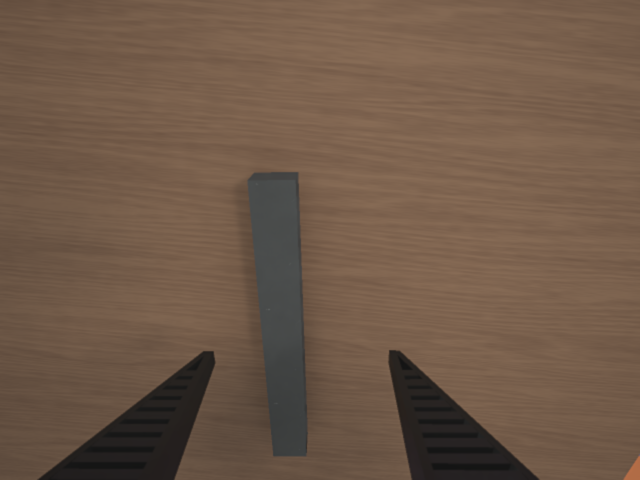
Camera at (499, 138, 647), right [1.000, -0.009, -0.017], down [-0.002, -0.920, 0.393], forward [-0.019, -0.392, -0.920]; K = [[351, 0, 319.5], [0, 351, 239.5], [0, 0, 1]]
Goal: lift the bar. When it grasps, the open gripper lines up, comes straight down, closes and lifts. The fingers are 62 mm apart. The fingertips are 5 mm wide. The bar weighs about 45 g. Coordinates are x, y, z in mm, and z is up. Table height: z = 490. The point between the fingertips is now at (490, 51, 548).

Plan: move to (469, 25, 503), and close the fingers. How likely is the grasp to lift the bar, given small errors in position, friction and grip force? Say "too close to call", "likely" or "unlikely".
too close to call
